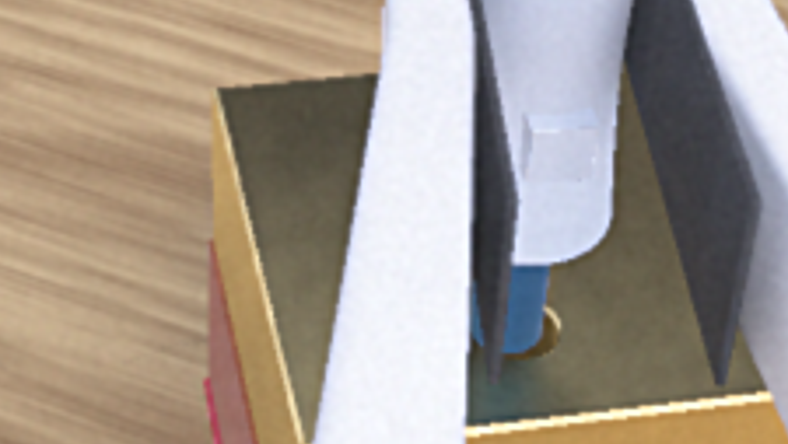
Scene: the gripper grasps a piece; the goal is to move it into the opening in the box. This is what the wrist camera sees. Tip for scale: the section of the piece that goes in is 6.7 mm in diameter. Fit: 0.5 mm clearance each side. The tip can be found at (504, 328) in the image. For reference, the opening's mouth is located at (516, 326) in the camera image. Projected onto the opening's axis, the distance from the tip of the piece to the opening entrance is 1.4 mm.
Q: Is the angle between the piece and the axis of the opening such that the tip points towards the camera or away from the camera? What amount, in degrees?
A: 1° towards
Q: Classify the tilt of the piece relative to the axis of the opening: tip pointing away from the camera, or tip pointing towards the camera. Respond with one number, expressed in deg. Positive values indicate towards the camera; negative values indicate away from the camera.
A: 1
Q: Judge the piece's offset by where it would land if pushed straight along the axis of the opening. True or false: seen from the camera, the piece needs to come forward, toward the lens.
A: False
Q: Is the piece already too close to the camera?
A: Yes
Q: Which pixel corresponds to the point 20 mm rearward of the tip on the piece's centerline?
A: (523, 159)
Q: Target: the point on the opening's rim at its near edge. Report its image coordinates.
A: (513, 356)
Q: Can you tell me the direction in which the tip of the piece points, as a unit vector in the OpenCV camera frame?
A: [0.00, 0.85, 0.53]
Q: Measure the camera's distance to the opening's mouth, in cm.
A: 18.4 cm
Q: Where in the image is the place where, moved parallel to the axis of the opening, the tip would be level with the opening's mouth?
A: (503, 338)
